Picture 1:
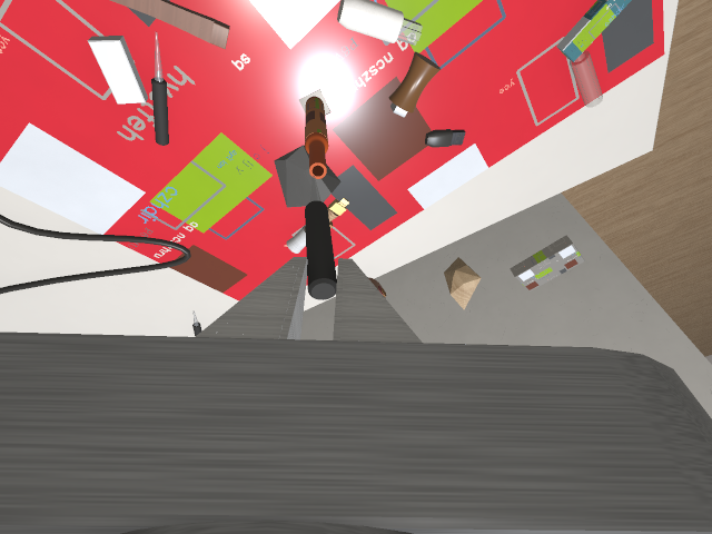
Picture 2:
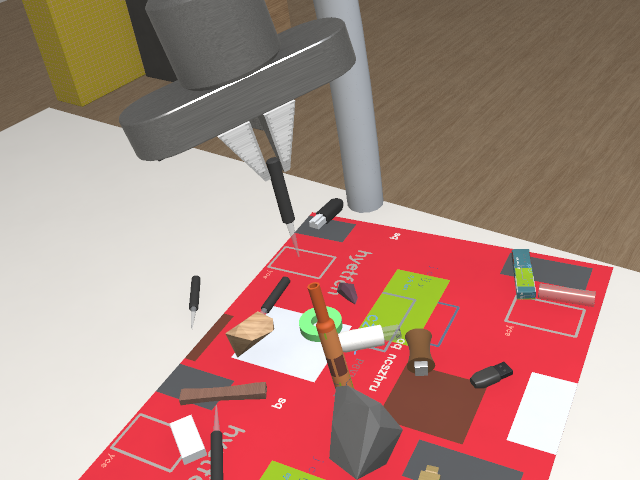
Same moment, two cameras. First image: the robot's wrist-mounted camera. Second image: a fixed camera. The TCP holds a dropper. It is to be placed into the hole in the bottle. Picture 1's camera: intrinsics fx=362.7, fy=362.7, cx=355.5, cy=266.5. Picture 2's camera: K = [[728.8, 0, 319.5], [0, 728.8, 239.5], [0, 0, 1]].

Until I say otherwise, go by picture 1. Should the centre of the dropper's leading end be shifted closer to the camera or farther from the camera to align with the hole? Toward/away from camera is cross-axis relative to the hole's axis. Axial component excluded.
Farther
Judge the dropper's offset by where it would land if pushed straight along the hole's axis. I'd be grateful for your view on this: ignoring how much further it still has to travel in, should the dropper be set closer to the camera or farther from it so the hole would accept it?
farther
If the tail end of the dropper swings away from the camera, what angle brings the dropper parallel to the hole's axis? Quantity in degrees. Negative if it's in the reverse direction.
-1
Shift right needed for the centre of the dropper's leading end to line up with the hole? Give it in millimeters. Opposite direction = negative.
2.3
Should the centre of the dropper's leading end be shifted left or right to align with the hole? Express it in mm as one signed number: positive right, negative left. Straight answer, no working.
2.3
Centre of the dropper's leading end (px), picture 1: [313, 176]
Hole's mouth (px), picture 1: [318, 170]
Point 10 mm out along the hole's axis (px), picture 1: [318, 179]
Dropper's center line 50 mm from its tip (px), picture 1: [319, 241]
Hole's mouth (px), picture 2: [313, 285]
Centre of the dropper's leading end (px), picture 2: [298, 256]
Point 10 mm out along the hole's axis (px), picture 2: [309, 273]
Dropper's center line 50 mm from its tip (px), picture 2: [281, 193]
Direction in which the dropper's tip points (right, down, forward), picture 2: [0.22, 0.86, 0.47]
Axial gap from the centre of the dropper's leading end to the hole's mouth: 21.9 mm
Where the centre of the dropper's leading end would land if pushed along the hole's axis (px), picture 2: [306, 282]
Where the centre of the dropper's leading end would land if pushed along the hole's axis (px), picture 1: [312, 156]
